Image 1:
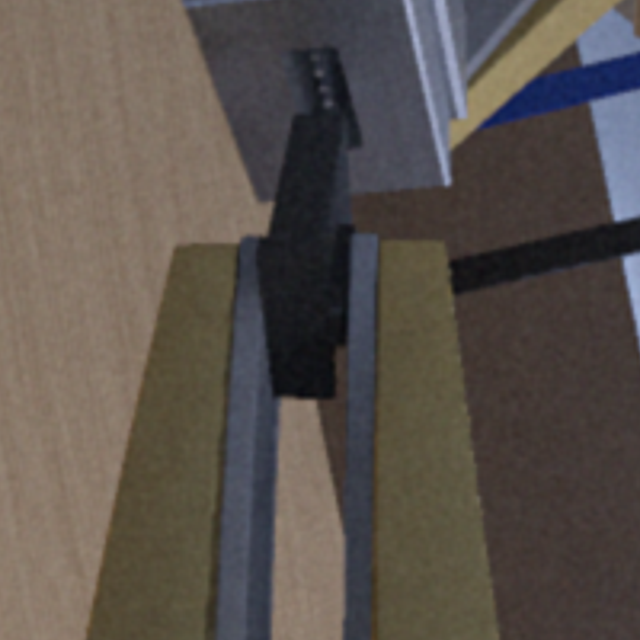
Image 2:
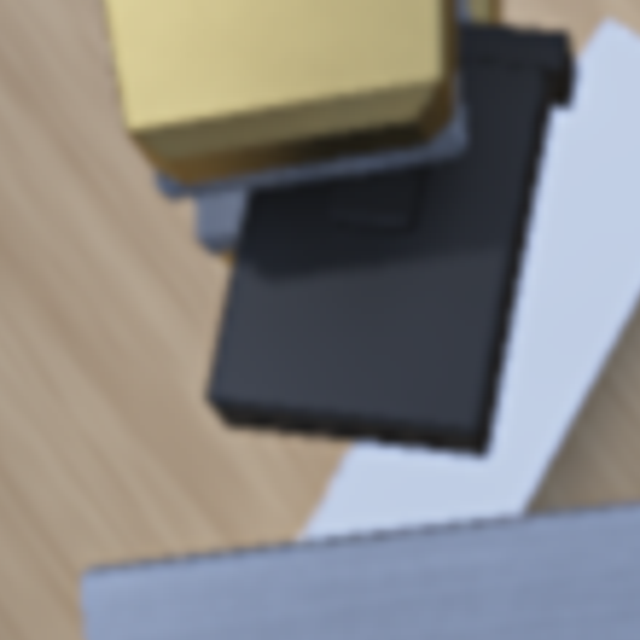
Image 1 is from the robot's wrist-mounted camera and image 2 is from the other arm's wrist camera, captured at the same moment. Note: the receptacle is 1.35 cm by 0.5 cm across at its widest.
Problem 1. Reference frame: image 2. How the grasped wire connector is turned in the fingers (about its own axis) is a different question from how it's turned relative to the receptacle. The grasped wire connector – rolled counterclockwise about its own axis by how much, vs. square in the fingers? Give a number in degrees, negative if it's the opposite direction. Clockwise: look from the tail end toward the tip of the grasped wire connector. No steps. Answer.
0
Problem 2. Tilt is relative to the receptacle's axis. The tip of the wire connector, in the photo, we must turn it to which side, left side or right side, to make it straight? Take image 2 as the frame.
right
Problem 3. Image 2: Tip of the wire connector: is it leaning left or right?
Left.
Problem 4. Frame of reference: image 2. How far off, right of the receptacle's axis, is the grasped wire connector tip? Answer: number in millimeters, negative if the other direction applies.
-1.9
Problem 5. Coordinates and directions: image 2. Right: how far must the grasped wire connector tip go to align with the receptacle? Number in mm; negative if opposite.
1.9
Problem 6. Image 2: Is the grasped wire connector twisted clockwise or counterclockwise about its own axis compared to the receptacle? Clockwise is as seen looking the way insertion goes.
Clockwise
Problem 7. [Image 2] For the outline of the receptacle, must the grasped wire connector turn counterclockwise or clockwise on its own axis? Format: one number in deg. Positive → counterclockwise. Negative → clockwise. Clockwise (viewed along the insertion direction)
7
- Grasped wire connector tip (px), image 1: [323, 175]
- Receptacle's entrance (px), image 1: [323, 101]
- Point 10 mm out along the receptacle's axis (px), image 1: [318, 192]
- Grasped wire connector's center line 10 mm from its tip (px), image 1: [310, 248]
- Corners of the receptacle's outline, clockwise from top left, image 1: [278, 51], [337, 45], [365, 148], [310, 153]
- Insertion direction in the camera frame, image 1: [-0.07, -0.81, 0.58]
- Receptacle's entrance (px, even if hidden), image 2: [403, 570]
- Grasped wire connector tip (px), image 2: [346, 432]
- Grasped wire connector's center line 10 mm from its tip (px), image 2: [386, 227]
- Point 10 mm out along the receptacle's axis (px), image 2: [381, 359]
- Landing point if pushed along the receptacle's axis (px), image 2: [361, 575]
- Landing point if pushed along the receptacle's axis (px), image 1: [326, 115]
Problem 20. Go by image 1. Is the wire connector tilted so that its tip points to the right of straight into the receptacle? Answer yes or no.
yes
